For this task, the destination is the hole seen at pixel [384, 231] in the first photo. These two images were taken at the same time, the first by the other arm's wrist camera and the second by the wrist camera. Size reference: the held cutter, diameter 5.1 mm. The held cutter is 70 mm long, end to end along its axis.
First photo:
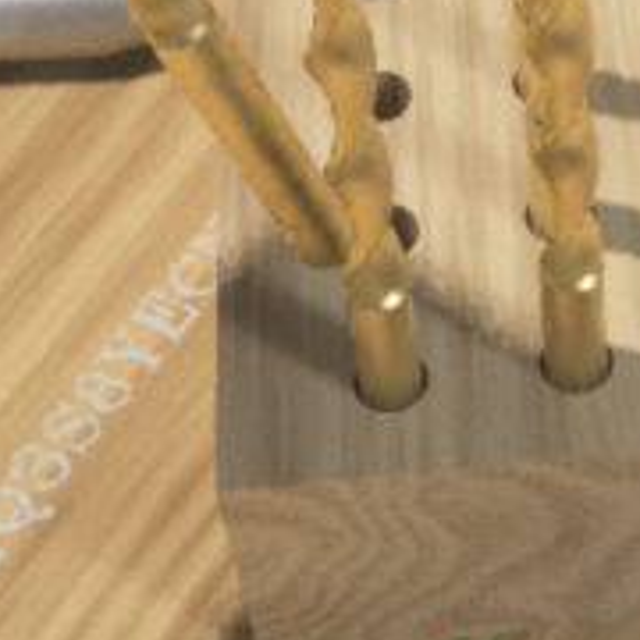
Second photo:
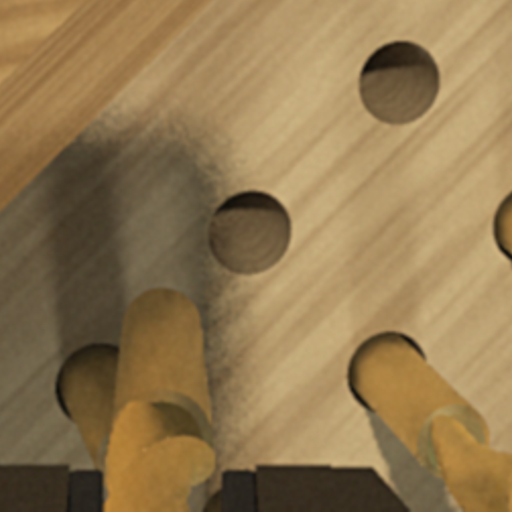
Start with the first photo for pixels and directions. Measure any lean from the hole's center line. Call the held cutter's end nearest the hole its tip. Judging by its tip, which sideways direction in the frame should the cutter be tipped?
Left
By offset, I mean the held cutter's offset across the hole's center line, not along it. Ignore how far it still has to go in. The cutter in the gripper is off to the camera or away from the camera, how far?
To the camera, 7.9 mm.
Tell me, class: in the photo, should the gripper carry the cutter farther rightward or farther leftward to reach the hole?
It should carry it farther rightward.
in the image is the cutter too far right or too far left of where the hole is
too far left
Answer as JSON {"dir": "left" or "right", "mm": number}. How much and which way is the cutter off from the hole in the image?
{"dir": "left", "mm": 4.5}
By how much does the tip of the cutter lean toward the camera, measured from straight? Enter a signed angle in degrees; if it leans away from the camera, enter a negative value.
-1.8°
